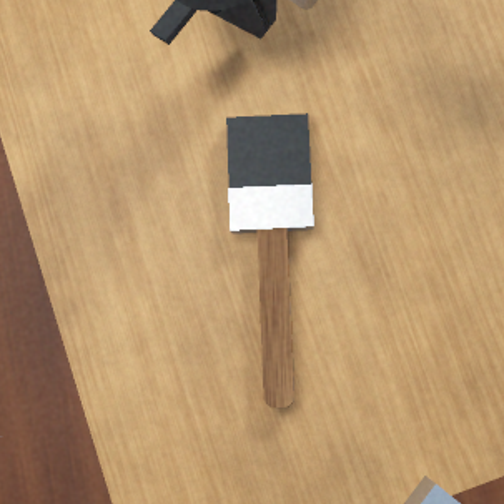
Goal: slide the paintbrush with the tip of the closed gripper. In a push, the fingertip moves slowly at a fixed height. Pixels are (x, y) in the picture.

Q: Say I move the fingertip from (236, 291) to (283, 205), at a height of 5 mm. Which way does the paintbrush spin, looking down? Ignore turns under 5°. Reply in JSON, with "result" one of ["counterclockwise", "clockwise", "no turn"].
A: {"result": "no turn"}
